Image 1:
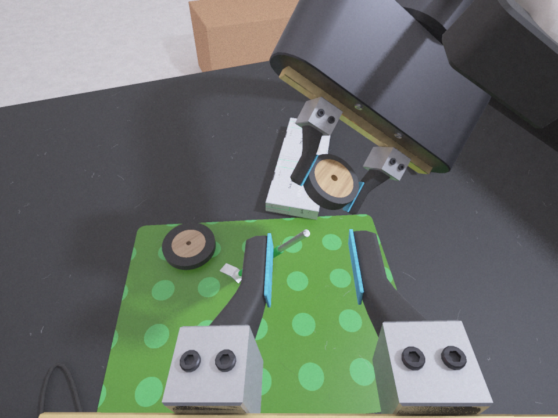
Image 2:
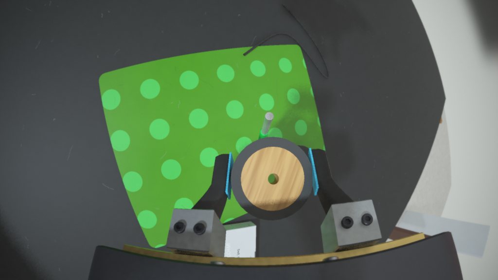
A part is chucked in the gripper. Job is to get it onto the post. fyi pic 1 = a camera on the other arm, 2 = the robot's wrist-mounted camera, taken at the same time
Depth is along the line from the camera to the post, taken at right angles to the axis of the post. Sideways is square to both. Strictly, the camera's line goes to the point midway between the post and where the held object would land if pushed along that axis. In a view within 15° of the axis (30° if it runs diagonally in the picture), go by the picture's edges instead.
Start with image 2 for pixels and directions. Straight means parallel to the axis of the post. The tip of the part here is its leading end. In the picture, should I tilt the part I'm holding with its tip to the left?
No
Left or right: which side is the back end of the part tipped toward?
Right
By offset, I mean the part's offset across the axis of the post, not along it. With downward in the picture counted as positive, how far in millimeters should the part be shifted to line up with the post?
-35.2 mm
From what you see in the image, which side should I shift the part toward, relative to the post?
The right
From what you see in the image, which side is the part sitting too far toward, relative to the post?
The left
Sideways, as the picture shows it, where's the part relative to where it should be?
Too far left
